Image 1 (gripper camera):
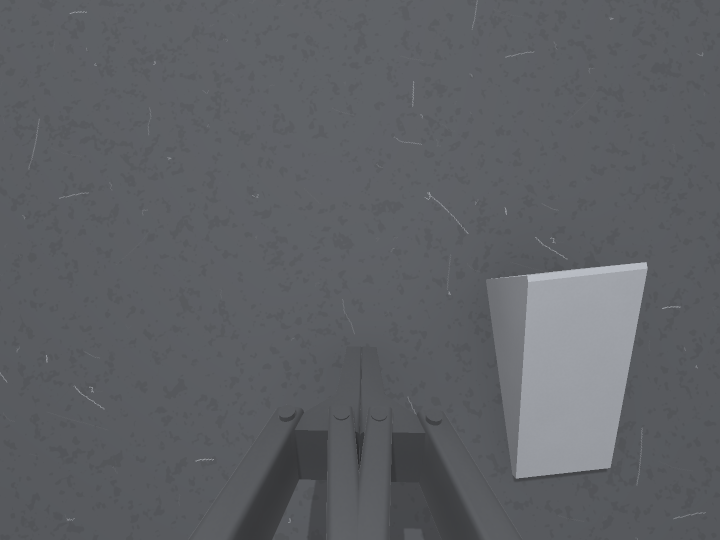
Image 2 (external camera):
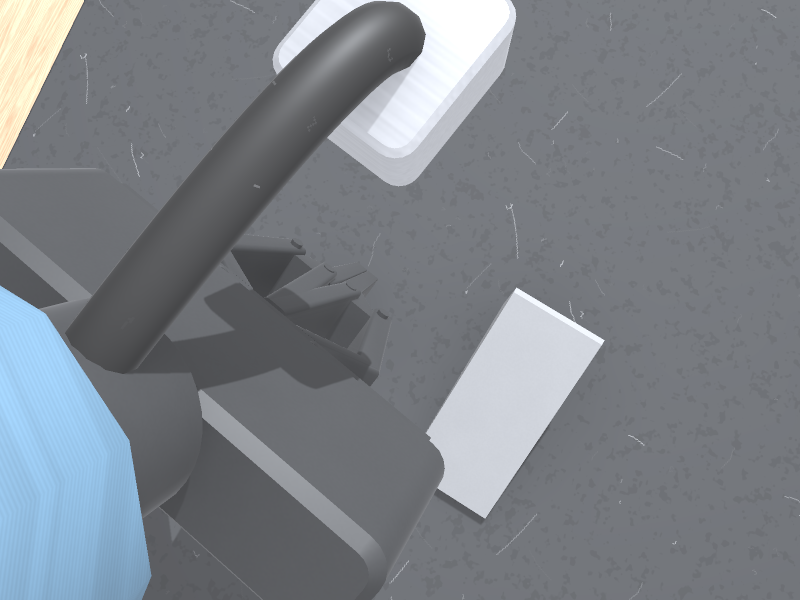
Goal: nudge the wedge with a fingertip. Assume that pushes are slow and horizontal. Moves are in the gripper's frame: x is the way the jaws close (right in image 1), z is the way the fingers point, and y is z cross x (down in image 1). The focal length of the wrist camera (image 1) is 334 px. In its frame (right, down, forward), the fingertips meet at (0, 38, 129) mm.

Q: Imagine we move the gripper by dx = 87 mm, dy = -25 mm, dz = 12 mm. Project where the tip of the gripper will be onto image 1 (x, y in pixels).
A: (585, 298)

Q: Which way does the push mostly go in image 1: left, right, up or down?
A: right

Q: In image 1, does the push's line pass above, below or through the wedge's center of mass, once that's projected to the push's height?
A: Above it

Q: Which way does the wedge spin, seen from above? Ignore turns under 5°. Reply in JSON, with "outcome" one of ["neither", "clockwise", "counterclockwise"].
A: {"outcome": "clockwise"}

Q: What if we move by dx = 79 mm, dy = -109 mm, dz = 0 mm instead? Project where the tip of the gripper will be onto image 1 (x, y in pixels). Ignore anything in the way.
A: (674, 32)

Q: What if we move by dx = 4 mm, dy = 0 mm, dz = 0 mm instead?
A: (370, 367)

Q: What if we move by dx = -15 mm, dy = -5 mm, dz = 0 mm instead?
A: (323, 356)
